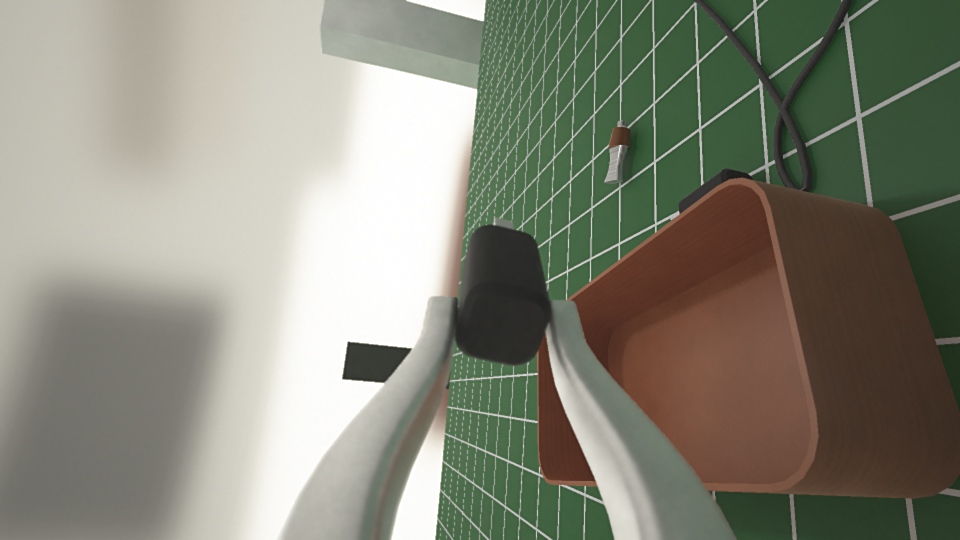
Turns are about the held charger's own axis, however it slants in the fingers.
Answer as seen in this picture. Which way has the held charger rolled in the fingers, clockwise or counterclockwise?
clockwise

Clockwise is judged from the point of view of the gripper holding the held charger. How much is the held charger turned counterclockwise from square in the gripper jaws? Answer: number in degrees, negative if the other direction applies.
-13
